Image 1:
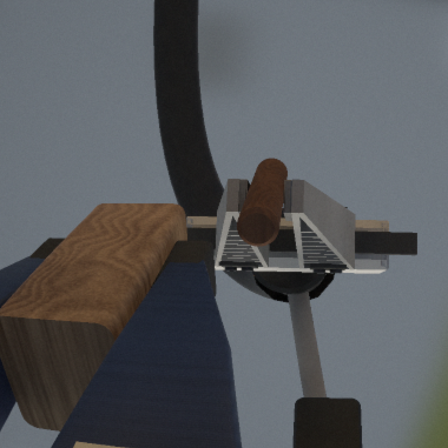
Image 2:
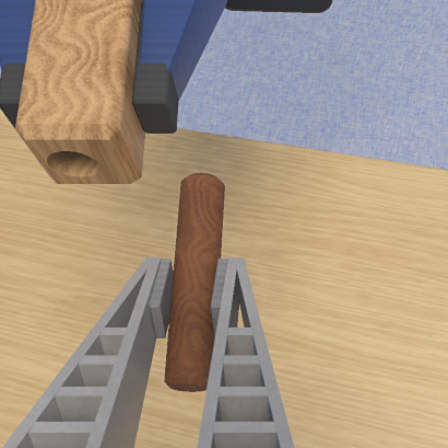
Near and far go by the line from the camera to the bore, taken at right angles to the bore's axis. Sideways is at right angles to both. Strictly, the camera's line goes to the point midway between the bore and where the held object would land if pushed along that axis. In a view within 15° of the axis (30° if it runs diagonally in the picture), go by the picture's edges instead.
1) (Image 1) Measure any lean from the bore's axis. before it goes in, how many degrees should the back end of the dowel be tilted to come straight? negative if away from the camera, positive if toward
+2°

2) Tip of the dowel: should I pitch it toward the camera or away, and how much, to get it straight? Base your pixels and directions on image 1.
Away, 2°

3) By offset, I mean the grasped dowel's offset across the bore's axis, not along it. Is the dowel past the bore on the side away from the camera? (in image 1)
No

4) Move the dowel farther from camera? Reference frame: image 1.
Yes

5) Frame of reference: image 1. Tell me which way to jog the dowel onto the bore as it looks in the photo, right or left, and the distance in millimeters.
Left, 24.9 millimeters

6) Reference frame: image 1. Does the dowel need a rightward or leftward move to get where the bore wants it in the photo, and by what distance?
Leftward, 24.9 mm
